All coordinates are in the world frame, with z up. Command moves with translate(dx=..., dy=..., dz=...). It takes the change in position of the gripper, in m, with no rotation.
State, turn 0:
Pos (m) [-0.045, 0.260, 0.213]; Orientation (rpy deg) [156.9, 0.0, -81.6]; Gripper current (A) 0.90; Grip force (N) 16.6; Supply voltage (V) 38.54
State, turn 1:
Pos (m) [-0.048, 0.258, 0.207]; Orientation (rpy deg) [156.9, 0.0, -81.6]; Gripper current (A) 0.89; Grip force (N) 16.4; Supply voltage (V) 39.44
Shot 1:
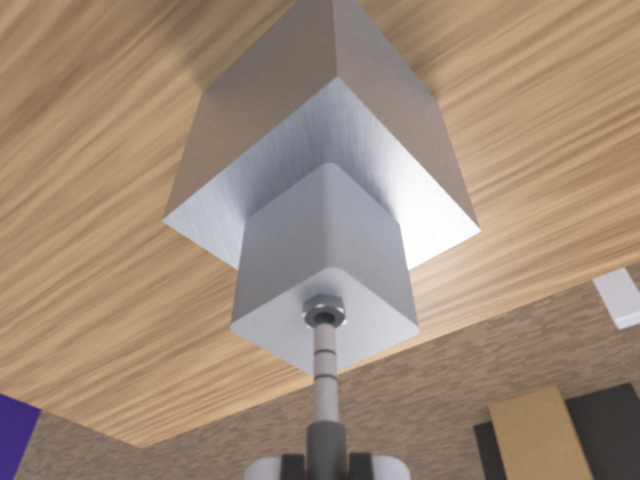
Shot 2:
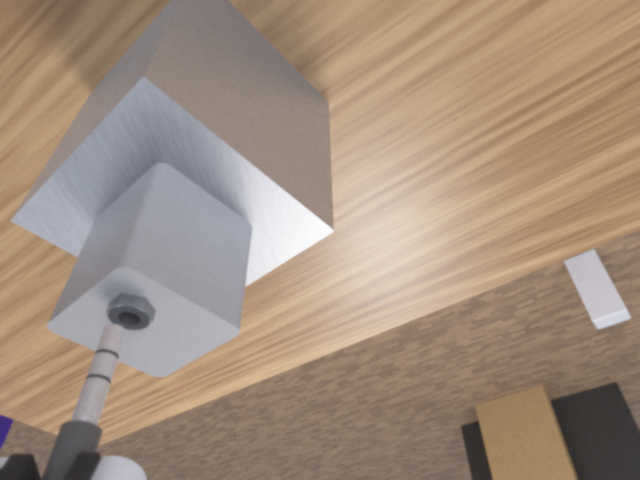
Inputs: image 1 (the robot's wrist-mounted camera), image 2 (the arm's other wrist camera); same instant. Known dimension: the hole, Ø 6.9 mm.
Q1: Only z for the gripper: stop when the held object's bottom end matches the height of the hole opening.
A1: translate(dx=0.000, dy=0.000, dz=-0.008)
